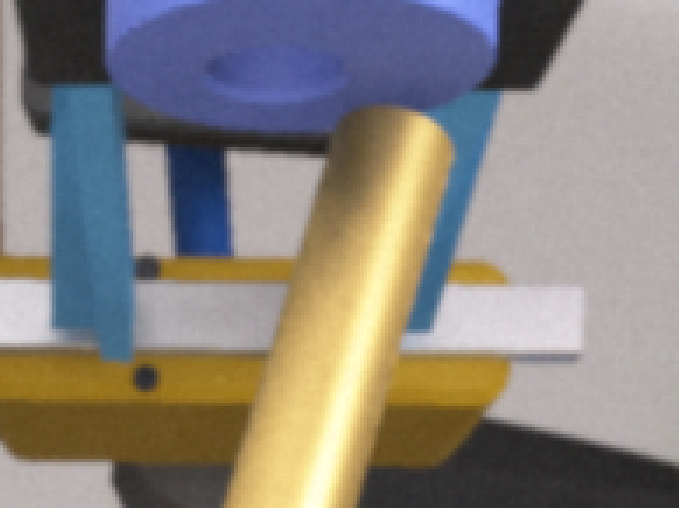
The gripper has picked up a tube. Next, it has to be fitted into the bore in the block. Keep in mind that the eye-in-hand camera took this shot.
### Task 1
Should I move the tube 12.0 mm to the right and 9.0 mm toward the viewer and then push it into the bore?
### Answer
No. That move goes the wrong way. Swing the tube's back end 13.6° to the right and 16.1° away from the viewer, pivoting on its tip. Move the tube 12.0 mm to the left and 9.0 mm toward the viewer. Then guide it straight in.
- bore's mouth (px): [276, 76]
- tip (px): [393, 145]
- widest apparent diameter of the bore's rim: 138 px
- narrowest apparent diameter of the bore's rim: 50 px
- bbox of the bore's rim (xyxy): [207, 49, 345, 99]
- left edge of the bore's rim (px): [207, 77]
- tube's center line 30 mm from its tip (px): [316, 412]
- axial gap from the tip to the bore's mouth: 4.0 mm
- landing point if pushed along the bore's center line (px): [394, 104]
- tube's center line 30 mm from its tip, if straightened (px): [383, 440]
